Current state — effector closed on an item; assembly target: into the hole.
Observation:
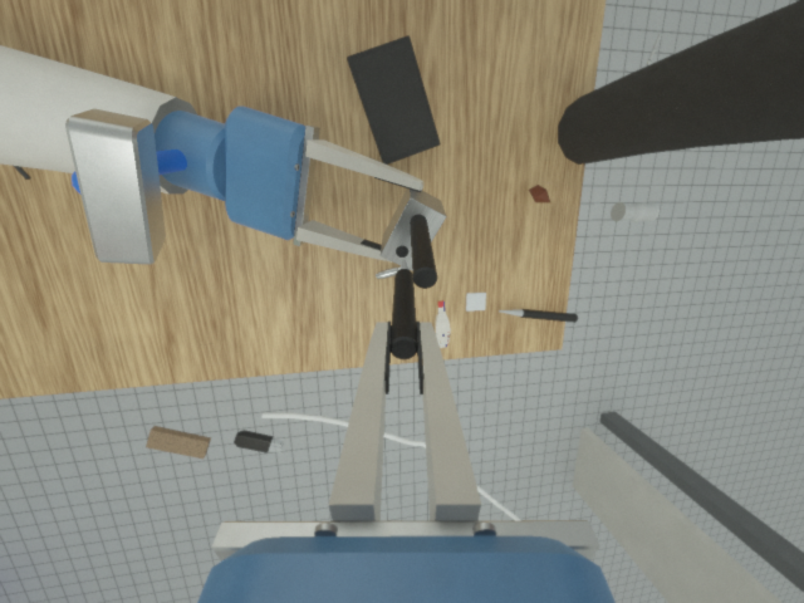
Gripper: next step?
Tilt the item's back end 6° farther from the camera, pivoting on its tip. Move the item 1.4 mm left and 5.4 mm closer to the camera. Then guide it straight in.
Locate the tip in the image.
(404, 260)
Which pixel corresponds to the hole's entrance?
(402, 251)
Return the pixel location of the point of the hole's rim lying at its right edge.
(408, 251)
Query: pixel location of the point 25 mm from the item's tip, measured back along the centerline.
(404, 273)
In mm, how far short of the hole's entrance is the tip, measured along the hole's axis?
2.8 mm
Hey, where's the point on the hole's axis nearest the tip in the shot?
(402, 253)
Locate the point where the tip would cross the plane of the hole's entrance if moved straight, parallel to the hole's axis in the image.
(404, 258)
